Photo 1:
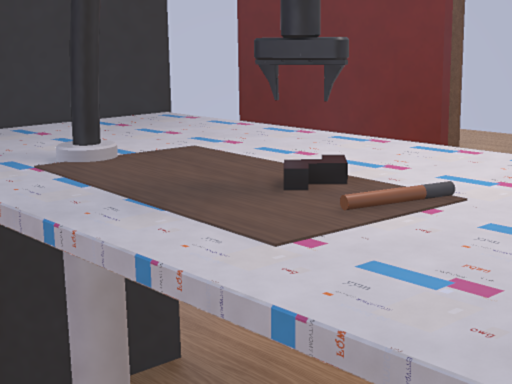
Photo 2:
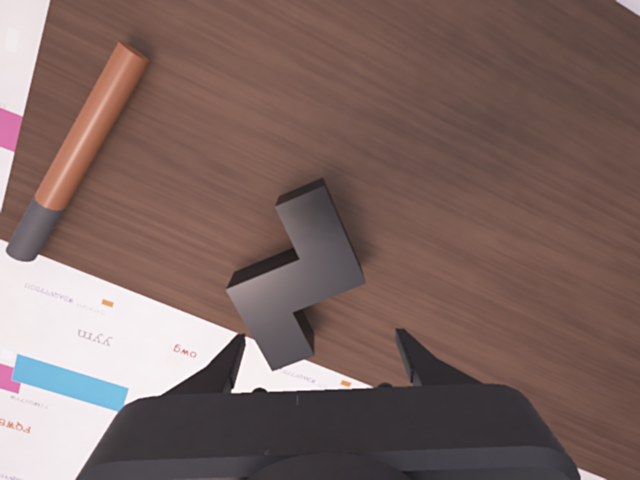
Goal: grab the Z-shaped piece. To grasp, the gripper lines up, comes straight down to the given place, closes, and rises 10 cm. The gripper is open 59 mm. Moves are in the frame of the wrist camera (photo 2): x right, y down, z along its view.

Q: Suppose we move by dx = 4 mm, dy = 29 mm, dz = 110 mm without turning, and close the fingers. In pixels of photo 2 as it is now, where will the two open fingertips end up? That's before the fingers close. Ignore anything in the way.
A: (282, 341) and (370, 338)

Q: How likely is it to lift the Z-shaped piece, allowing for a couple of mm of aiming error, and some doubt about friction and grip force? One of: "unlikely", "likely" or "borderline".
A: unlikely
